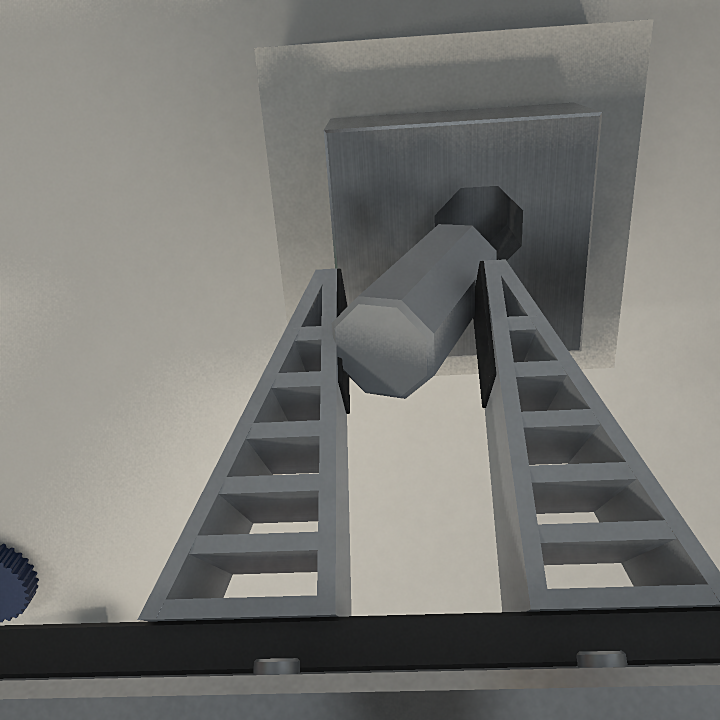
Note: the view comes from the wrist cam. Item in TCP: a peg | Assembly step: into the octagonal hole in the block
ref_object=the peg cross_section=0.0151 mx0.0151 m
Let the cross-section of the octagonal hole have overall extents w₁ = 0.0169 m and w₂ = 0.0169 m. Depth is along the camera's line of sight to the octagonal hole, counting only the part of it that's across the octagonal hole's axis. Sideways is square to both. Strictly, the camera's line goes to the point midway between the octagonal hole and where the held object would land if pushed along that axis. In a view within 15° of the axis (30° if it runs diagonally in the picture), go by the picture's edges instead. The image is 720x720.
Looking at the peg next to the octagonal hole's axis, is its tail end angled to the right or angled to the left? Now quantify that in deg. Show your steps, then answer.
Tip at [456, 263]
30 mm back along its center line: [401, 326]
If it were straight, that would be at [478, 326]
The difference has a component of 70.6 px to the left
At about 6.84 px/mm, that's 70.6 / 6.84 = 10.3 mm
Its tail end leans asin(10.3 / 30) = 20° that way, so its tip points to the right
Answer: 20 degrees left
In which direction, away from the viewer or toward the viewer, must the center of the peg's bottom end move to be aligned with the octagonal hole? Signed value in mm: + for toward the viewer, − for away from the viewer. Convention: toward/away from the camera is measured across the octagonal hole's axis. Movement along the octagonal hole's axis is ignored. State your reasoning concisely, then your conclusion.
Tip at [456, 263], octagonal hole at [478, 230]
Gap along the axis ≈ 8.7 mm
Pushed straight in, it lands at [452, 250]
Its miss has a component of 6.9 px away from the viewer
Scale that way ≈ 4.92 px/mm
Offset = 6.9 / 4.92 = 1.4 mm
Answer: 1.4
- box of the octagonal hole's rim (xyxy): [434, 186, 523, 273]
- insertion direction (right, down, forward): [0.03, -0.44, 0.90]
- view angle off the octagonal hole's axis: 17 degrees
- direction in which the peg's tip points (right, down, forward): [0.39, -0.43, 0.81]
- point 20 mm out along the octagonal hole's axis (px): [494, 261]
